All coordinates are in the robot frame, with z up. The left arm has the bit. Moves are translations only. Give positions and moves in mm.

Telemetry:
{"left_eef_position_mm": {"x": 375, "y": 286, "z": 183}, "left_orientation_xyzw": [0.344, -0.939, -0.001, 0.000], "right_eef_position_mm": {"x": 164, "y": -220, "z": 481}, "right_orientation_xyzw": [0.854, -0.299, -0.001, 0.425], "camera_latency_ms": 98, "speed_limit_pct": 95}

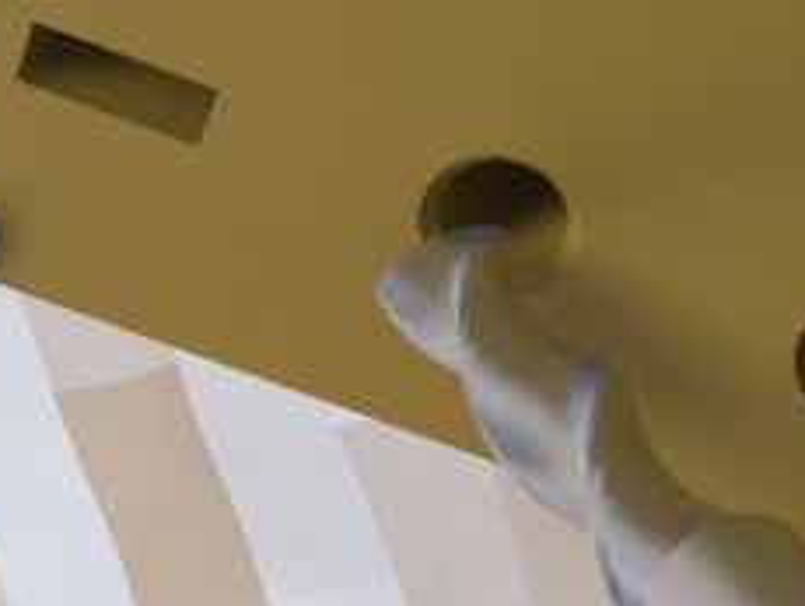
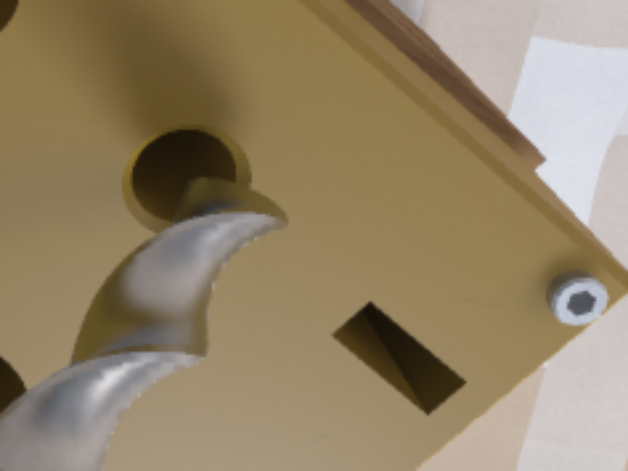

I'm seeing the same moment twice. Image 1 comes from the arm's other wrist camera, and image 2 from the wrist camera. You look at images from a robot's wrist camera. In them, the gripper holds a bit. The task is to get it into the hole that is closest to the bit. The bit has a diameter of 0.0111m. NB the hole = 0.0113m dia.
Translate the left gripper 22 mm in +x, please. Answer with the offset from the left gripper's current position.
{"x": 22, "y": 0, "z": 0}
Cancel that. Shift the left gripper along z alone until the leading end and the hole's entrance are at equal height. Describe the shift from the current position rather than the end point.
{"x": 0, "y": 0, "z": -4}
